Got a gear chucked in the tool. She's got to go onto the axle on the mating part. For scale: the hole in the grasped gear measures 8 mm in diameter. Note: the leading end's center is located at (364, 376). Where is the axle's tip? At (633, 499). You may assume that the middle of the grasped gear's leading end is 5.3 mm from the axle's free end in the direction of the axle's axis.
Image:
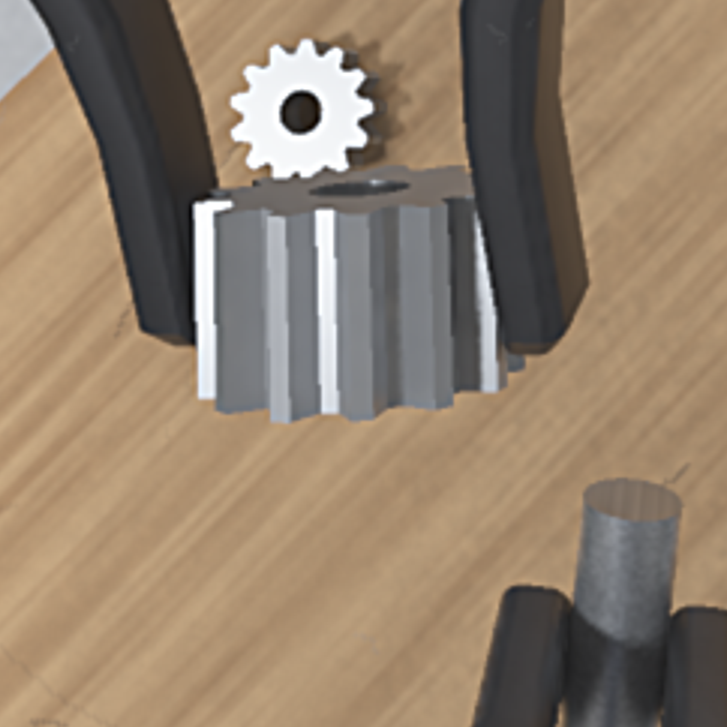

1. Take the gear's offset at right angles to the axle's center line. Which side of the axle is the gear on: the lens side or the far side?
the far side
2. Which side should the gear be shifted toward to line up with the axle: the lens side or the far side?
the lens side
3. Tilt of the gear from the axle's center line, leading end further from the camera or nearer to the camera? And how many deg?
5° nearer
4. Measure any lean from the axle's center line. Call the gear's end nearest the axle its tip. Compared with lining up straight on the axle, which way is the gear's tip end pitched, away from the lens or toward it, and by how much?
Toward the lens, 5°
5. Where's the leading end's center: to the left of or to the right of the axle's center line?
Left
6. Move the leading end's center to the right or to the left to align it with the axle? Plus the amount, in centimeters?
2.1 cm right
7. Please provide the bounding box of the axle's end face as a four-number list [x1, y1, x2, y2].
[583, 478, 682, 521]
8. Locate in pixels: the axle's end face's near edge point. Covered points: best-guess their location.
(634, 520)
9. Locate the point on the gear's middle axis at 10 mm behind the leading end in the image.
(360, 243)
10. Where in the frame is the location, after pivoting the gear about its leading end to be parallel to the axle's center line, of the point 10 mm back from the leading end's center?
(377, 247)
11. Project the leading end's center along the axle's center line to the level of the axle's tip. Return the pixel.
(356, 445)
